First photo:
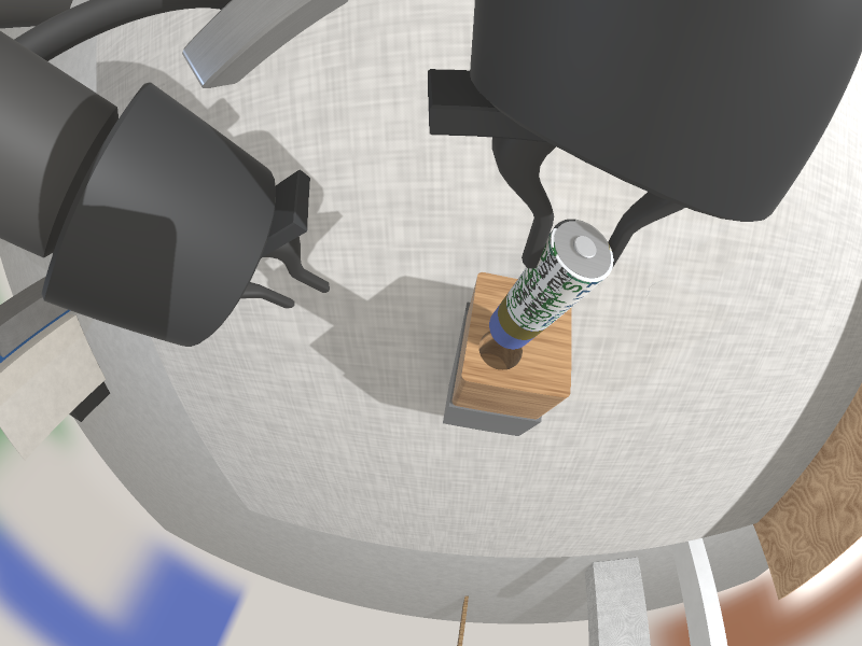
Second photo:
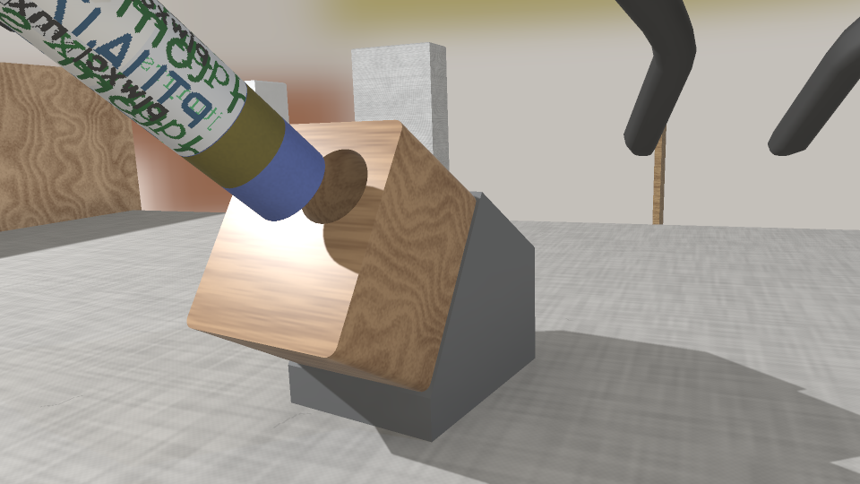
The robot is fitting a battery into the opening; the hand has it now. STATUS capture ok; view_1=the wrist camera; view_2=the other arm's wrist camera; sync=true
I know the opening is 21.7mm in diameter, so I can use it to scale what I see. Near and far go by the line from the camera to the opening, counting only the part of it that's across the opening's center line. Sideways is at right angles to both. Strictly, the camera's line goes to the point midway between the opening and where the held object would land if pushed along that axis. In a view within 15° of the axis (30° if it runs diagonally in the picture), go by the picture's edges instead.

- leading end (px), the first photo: (510, 327)
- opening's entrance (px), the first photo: (500, 349)
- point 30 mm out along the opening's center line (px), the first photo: (516, 318)
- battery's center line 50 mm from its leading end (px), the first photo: (556, 278)
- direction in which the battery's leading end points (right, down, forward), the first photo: [-0.08, 0.35, 0.93]
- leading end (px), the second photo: (291, 185)
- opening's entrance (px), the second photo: (333, 185)
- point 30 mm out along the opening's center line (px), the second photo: (252, 127)
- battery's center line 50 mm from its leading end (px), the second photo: (115, 37)
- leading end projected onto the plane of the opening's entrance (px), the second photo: (322, 206)
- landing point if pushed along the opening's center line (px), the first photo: (504, 338)

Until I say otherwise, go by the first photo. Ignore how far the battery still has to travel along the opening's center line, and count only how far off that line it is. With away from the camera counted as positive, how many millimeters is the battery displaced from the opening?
6.0 mm

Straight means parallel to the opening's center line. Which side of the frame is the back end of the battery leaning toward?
Right

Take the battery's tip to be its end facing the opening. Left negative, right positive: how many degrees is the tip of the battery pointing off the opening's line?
-7°

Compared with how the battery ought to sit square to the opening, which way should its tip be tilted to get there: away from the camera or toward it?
Toward it

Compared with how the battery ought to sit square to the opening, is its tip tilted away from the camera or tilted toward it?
Away from the camera
